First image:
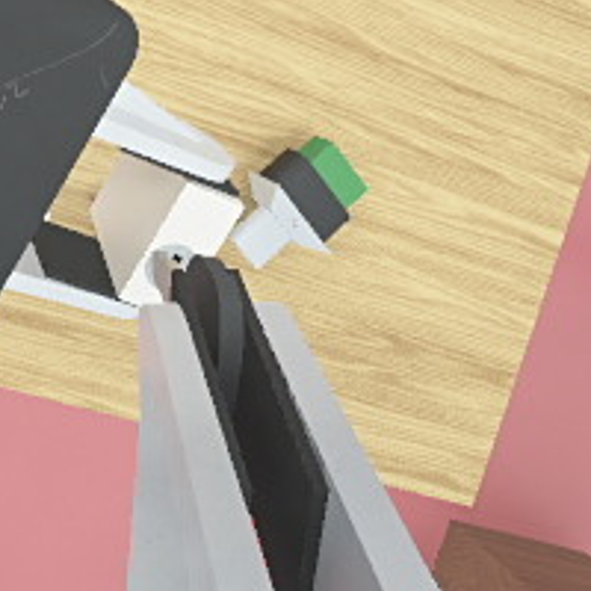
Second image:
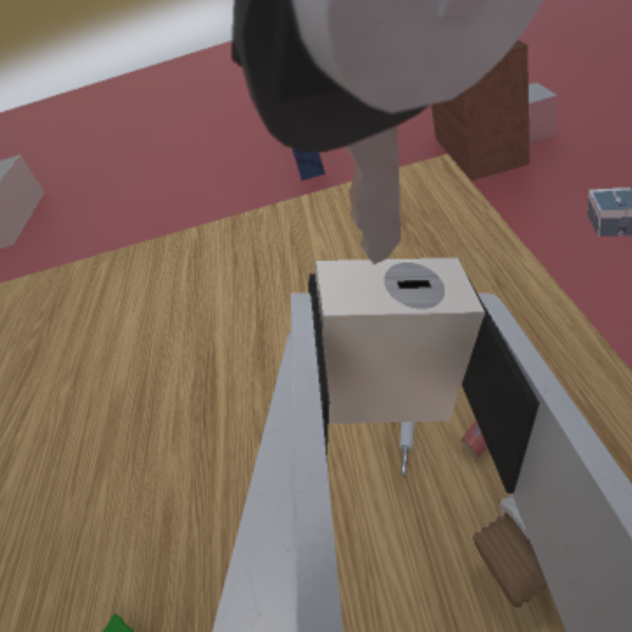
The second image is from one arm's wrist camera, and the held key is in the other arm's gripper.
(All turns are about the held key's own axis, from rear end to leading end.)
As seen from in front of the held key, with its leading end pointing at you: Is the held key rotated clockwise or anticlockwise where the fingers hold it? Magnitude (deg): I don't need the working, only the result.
9.4° anticlockwise
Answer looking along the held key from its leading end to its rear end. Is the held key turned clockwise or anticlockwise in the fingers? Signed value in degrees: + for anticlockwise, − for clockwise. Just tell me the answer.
9.4
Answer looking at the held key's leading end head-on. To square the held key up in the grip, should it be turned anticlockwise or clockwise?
Clockwise
